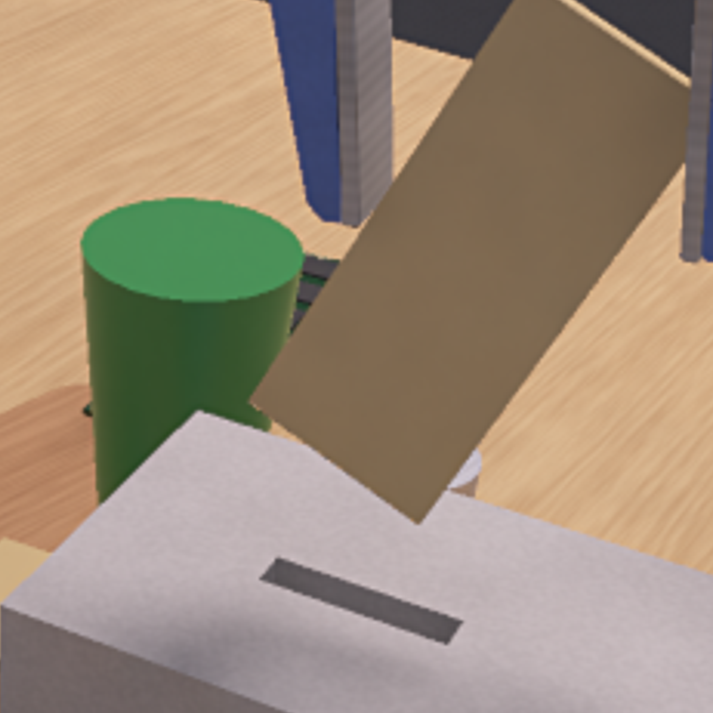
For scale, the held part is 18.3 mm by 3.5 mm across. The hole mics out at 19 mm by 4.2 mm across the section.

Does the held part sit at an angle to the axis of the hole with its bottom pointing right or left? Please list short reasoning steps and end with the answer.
Bottom at (337, 459)
30 mm back along its center line: (535, 174)
If it were straight, that would be at (374, 140)
The difference has a component of 166.8 px right
At about 12.61 px/mm, that's 166.8 / 12.61 = 13.2 mm
Its top leans asin(13.2 / 30) = 26° that way, so its bottom points left
=> left
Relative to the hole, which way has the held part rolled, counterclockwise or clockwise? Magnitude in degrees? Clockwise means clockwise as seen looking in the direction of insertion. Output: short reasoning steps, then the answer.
Across its bottom, its midline runs from (252, 398) to (422, 521)
Matched to the hole, that would run from (254, 396) to (421, 523)
So it's rolled about 4° counterclockwise
=> counterclockwise, 4°
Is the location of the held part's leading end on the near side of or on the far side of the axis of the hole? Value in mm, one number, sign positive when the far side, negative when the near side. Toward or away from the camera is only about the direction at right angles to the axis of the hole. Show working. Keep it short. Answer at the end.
Bottom at (337, 459), hole at (360, 600)
Gap along the axis ≈ 16.7 mm
Pushed straight in, it lands at (319, 611)
Its miss has a component of 16.4 px to the near side
Scale that way ≈ 6.53 px/mm
Offset = 16.4 / 6.53 = 2.5 mm
=> -2.5
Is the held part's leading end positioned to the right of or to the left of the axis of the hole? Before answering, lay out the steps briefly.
Bottom at (337, 459), hole at (360, 600)
Gap along the axis ≈ 16.7 mm
Pushed straight in, it lands at (319, 611)
Its miss has a component of 38.9 px left
Scale that way ≈ 10.88 px/mm
Offset = 38.9 / 10.88 = 3.6 mm
=> left
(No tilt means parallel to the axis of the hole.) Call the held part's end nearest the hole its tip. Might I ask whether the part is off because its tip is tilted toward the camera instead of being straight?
Yes
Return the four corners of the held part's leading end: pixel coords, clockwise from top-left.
(246, 402), (258, 393), (427, 515), (418, 527)
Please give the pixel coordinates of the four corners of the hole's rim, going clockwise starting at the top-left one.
(277, 556), (464, 620), (447, 645), (258, 579)
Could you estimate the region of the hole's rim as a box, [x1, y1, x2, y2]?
[258, 556, 464, 645]
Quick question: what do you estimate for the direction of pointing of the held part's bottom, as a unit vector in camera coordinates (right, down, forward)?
[-0.51, 0.77, 0.40]
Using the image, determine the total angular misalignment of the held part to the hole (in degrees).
28°
